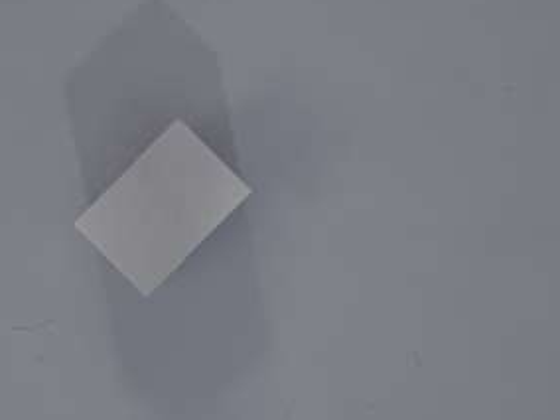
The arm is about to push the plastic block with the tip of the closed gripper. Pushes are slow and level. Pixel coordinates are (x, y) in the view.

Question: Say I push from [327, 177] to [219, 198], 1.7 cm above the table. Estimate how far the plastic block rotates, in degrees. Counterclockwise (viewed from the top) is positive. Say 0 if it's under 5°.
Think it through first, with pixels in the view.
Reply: In the view, it goes mostly left.
The center of mass is at [165, 208].
The push's line passes through the center of mass.
Pushing left, through the center of mass, slides it with almost no turn.
Answer: 0
